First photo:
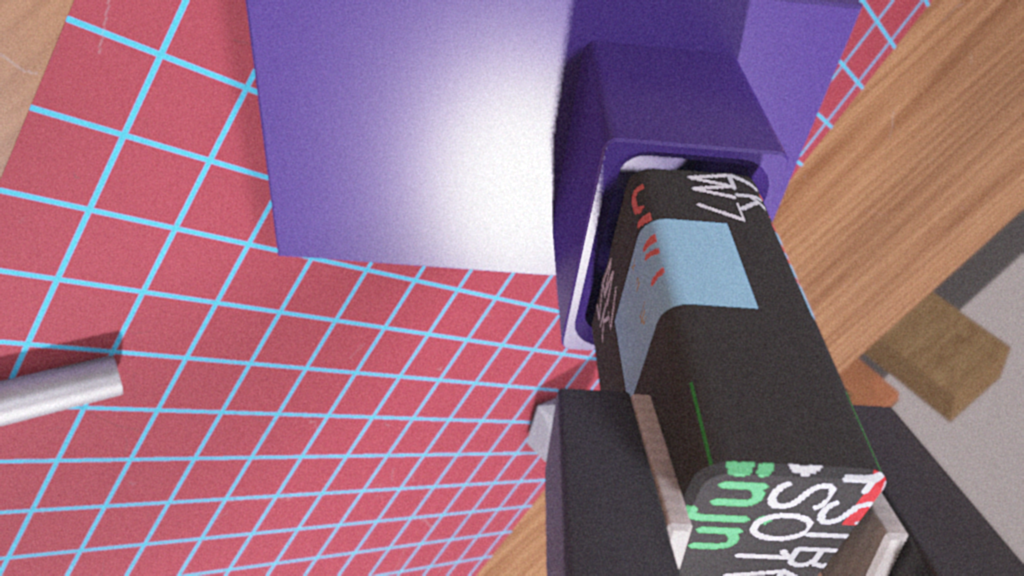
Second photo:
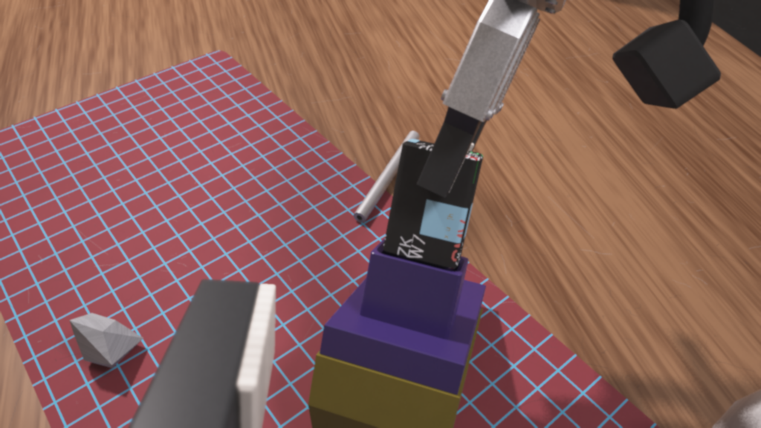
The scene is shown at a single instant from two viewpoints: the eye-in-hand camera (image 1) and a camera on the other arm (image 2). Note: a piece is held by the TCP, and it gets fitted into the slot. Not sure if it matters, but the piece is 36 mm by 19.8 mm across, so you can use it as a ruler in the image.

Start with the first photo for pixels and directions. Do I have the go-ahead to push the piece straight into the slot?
Yes. It's lined up and straight, so push it straight in.
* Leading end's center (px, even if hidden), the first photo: (667, 261)
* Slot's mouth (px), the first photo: (664, 262)
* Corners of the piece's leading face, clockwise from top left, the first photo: (635, 168), (754, 178), (693, 338), (593, 331)
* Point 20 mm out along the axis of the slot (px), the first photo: (686, 352)
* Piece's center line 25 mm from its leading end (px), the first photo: (696, 377)
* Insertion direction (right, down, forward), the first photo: [-0.02, -0.67, 0.74]
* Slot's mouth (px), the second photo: (421, 255)
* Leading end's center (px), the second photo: (421, 255)
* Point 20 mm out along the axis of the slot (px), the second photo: (429, 215)
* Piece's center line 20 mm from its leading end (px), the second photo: (429, 215)
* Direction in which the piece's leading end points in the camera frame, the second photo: [-0.17, 0.95, 0.27]
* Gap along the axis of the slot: 0.2 mm
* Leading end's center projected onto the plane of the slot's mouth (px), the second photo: (421, 255)
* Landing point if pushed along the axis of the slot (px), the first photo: (667, 260)
